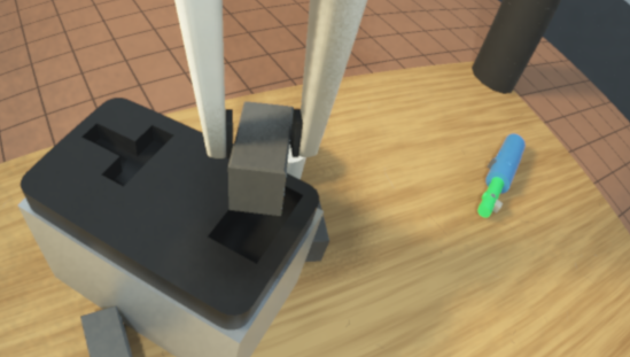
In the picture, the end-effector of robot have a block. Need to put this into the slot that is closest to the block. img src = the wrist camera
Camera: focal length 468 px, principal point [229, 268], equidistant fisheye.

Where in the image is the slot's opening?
[257, 214]

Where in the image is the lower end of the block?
[261, 178]

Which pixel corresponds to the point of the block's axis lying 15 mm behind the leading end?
[262, 149]

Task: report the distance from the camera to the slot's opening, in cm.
17.9 cm

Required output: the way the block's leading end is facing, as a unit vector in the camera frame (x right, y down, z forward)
[0.01, 0.54, 0.84]

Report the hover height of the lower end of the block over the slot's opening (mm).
10.4

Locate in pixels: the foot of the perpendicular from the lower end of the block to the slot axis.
[260, 198]

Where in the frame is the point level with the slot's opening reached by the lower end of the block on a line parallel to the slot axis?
[258, 195]

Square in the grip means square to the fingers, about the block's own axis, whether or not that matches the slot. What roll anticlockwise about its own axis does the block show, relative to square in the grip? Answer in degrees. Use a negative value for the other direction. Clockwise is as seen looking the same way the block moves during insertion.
-11

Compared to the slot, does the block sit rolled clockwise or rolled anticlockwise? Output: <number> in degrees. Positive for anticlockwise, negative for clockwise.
22

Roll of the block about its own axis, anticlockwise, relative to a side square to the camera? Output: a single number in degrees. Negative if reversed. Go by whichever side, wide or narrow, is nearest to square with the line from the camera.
-5

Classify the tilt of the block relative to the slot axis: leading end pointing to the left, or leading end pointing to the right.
Right

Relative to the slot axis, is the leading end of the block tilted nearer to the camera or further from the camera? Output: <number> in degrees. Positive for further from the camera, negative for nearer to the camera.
-3

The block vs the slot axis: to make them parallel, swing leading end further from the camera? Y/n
Yes

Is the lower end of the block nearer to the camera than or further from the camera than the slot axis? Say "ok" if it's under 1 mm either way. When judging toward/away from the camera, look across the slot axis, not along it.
Further

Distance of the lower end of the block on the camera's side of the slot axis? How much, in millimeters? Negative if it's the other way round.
-9.5
